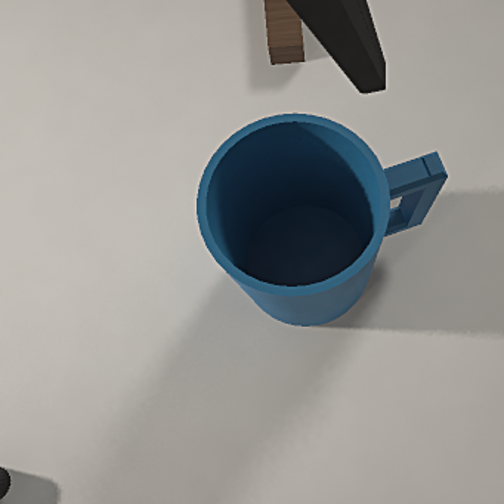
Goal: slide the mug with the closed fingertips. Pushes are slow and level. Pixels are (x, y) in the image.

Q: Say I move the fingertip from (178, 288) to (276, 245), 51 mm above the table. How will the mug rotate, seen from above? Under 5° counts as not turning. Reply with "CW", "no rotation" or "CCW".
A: no rotation
